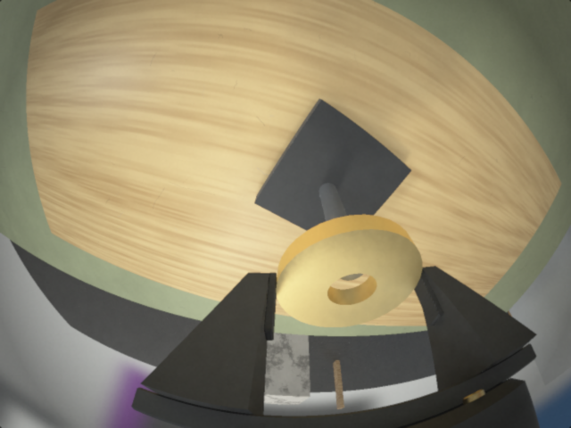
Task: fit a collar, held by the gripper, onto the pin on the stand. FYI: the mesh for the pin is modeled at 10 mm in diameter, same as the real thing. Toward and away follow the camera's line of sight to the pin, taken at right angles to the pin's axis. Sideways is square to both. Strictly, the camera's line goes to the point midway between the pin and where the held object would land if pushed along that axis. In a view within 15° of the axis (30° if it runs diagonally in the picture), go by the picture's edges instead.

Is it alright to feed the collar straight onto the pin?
Yes. It's lined up and straight, so guide it straight on.
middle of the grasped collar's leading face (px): x=348, y=274
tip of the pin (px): x=351, y=271
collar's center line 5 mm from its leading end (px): x=351, y=285
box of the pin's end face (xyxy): [337, 260, 365, 280]
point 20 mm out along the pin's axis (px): x=364, y=321
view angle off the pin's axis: 49 degrees
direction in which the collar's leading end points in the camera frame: [0.02, -0.53, 0.85]
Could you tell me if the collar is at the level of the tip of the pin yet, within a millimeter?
yes
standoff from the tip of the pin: 0.0 cm
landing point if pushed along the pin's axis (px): x=348, y=274
